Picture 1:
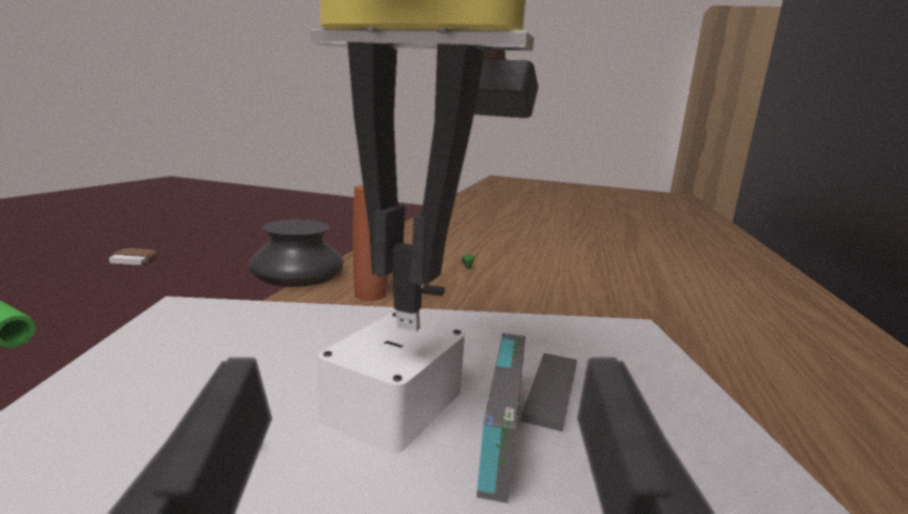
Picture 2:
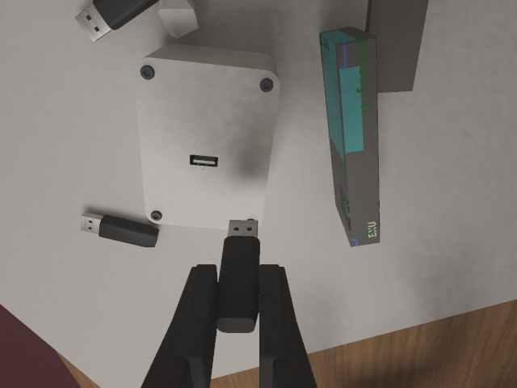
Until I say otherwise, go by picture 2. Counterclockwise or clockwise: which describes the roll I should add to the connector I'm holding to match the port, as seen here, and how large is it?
Clockwise, 5.9°.

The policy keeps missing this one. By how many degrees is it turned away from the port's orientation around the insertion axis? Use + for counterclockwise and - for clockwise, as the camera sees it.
5.9°

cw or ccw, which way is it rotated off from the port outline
ccw

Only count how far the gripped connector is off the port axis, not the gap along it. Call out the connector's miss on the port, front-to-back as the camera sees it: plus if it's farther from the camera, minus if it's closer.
+14.5 mm

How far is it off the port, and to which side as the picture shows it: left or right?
21.6 mm to the right

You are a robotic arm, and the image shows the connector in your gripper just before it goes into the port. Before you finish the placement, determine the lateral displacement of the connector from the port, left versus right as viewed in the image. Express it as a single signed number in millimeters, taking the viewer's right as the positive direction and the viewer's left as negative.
+21.6 mm

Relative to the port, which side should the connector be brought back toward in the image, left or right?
Left

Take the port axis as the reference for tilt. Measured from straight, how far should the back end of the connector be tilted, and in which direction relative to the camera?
6.4°, toward the camera

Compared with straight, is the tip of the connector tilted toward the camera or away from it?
The tip is tilted 6.4° toward the camera.

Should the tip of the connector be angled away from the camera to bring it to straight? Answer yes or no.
yes
